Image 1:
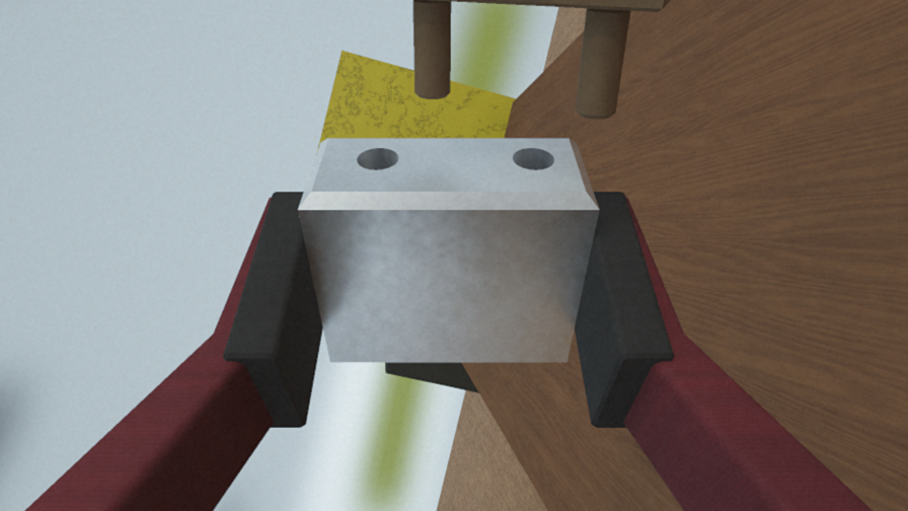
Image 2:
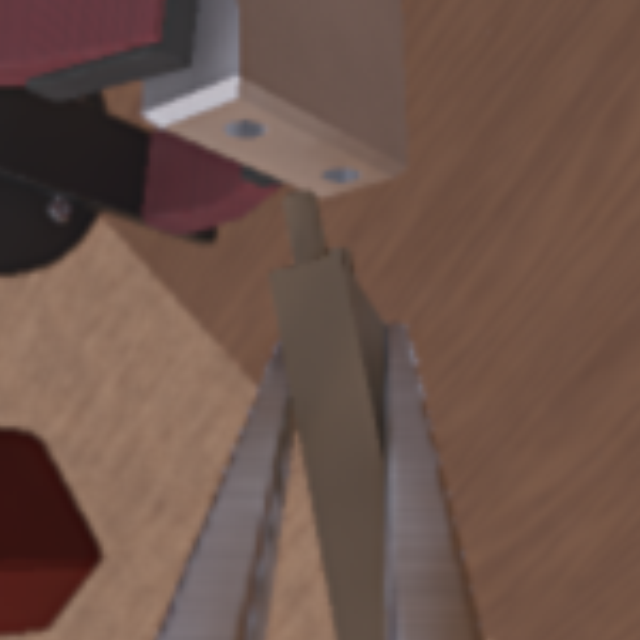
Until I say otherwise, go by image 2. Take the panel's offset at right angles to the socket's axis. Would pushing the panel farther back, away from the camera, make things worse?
Yes

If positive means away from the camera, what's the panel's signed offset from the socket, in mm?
+7 mm

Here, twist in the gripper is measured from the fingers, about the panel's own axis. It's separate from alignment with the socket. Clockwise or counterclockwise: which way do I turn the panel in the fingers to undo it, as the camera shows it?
clockwise

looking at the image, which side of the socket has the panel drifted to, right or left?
right

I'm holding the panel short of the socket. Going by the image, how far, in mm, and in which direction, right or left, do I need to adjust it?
4 mm, left

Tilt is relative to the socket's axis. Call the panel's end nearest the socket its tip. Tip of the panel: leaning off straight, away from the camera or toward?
Away

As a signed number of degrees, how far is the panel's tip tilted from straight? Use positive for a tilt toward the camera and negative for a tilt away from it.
-7°

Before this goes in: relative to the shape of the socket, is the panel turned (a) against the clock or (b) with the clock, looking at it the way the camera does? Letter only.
b

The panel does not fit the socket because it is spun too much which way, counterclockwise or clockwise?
clockwise

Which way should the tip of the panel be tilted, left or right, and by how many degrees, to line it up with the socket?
Right, 9 degrees
